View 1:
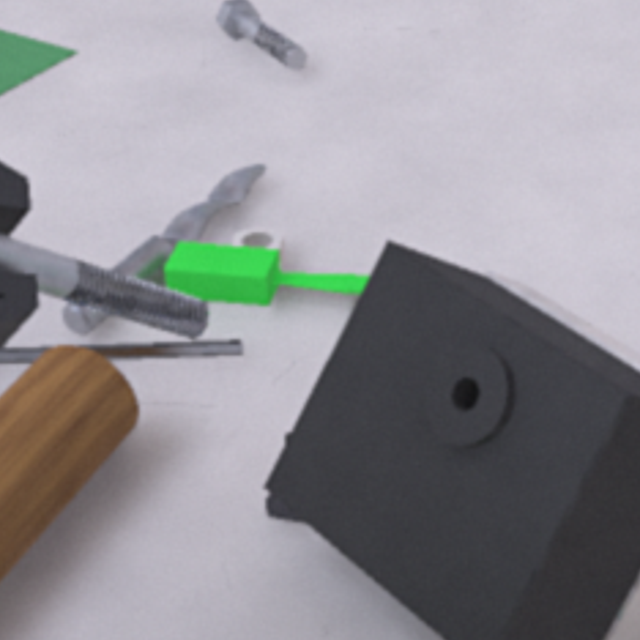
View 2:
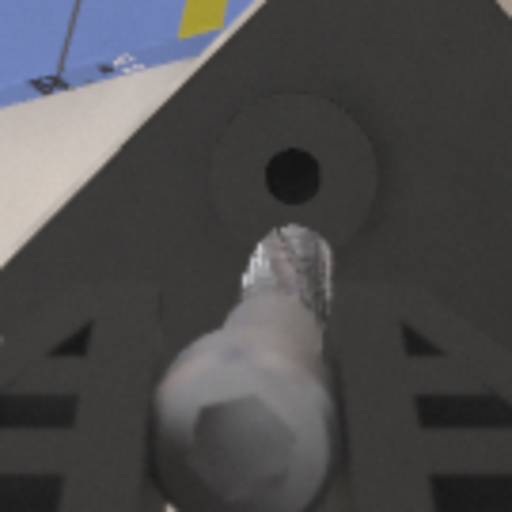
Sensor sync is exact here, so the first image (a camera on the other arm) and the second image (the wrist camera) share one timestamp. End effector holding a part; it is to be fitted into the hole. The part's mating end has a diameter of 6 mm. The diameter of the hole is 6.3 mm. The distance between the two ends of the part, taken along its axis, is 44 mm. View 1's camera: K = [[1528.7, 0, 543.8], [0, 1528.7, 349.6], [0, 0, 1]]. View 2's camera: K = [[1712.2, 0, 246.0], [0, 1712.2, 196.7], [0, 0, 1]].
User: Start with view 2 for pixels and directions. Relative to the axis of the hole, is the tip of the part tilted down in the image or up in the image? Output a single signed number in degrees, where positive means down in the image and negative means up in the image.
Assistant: -1

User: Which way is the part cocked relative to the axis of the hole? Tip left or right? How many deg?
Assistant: 3° right

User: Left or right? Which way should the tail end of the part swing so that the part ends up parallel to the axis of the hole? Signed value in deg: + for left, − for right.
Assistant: -3

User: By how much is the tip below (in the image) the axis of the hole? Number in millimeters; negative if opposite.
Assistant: -1.5
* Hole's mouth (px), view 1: [465, 394]
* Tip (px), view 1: [197, 319]
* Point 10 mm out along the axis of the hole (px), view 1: [431, 385]
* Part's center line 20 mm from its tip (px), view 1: [84, 284]
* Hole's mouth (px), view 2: [293, 176]
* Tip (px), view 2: [294, 265]
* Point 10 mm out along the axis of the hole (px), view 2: [293, 188]
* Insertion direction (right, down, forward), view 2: [0.03, -0.13, 0.99]
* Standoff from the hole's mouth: 66.8 mm
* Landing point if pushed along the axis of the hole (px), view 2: [292, 163]
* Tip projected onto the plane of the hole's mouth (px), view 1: [472, 391]

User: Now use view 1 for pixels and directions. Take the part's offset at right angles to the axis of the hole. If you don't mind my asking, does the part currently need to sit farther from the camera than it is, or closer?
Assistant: farther

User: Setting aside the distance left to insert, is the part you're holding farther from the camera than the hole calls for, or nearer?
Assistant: Nearer

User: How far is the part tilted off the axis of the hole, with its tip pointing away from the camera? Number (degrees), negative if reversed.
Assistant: -3
